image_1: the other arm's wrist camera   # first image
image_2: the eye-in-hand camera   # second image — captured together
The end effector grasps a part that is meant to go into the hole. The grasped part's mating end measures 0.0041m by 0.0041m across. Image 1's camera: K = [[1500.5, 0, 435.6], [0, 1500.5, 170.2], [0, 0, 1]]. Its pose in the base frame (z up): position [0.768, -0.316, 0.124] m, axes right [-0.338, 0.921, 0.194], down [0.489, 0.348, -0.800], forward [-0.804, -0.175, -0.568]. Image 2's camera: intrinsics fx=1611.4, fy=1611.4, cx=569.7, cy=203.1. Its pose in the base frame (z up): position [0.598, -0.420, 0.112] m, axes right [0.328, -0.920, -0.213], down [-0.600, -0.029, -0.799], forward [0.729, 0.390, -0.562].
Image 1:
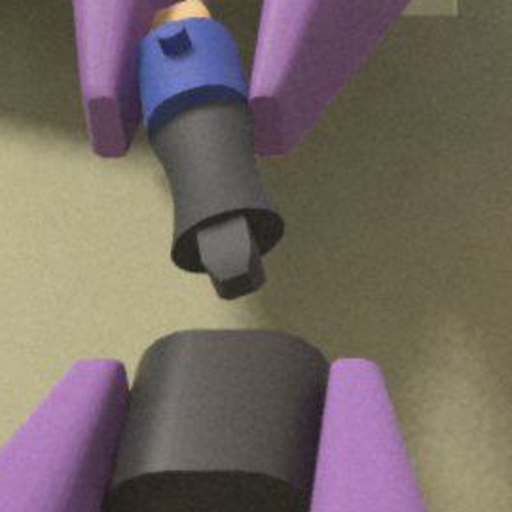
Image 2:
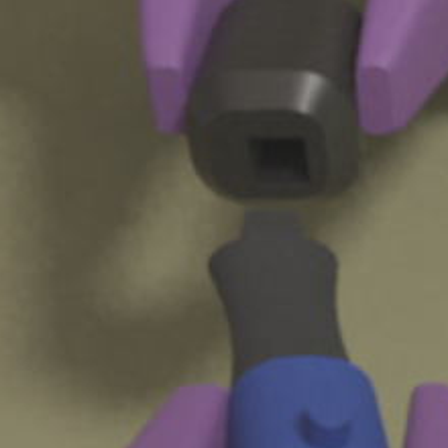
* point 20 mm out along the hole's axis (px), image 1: [260, 224]
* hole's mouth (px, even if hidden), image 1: [231, 384]
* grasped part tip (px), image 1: [238, 286]
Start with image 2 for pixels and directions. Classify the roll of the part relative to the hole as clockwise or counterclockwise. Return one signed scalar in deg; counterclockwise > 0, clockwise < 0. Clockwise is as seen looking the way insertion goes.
-13
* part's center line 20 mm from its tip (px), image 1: [207, 148]
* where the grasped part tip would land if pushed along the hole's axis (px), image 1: [222, 372]
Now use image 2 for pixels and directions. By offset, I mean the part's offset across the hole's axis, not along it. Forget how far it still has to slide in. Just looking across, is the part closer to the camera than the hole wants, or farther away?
closer
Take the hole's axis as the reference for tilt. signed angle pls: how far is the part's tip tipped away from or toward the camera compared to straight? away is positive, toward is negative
+6°
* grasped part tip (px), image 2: [265, 221]
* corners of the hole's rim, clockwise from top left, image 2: [247, 138], [303, 137], [309, 184], [253, 184]
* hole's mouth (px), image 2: [278, 161]
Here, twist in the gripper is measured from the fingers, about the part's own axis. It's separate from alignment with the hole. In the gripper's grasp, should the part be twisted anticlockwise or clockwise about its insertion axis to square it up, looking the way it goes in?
Anticlockwise
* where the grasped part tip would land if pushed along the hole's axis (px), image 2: [284, 149]
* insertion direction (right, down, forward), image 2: [0.00, -0.58, 0.81]
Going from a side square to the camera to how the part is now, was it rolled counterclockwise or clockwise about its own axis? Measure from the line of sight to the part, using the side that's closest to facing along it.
clockwise
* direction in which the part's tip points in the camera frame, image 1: [0.24, 0.56, -0.79]
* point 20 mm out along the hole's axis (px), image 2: [238, 313]
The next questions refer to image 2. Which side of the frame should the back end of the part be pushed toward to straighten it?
Left
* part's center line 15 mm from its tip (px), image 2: [287, 339]
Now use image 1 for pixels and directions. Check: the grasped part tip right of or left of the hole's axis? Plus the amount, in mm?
0.9 mm left
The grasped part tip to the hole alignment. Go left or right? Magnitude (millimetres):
0.9 mm right
